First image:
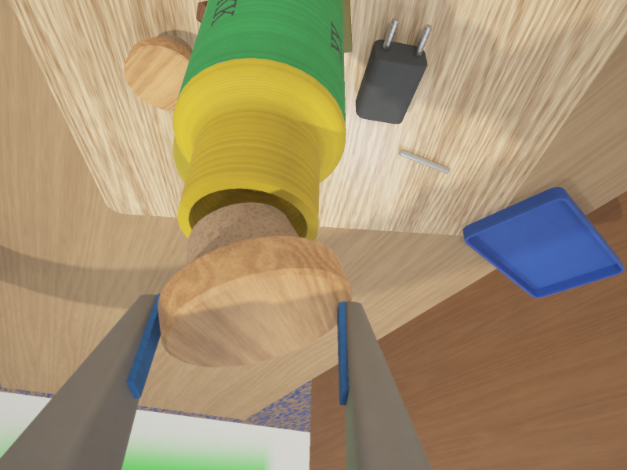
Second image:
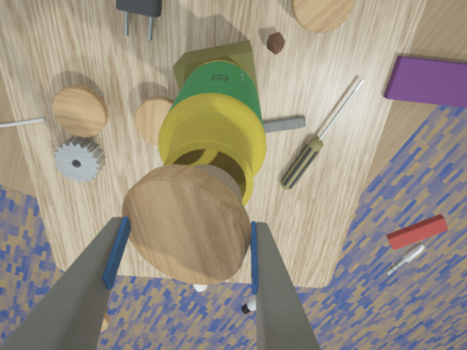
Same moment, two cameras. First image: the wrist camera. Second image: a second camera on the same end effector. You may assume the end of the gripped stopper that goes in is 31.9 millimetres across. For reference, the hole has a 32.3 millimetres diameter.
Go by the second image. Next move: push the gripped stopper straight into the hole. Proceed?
Not yet. Swing the gripped stopper's back end 18 deg to the right and 3 deg nearer to the camera, pivoting on its leading end. Shift the gripped stopper 1.8 mm to the left and 1.4 mm nearer to the camera. Then push it straight in.
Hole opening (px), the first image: (248, 227)
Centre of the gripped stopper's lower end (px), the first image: (240, 236)
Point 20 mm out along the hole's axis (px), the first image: (240, 292)
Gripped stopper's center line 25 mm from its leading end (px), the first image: (261, 320)
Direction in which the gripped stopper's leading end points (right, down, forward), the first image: [-0.29, -0.78, 0.56]
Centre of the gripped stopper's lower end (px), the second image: (209, 194)
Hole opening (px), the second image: (206, 184)
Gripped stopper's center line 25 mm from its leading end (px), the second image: (181, 234)
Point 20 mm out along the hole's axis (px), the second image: (201, 215)
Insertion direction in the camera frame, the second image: [0.01, -0.50, 0.86]
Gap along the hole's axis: 4.3 mm
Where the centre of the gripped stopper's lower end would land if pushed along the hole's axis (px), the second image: (210, 188)
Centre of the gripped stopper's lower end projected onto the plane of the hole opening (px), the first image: (242, 223)
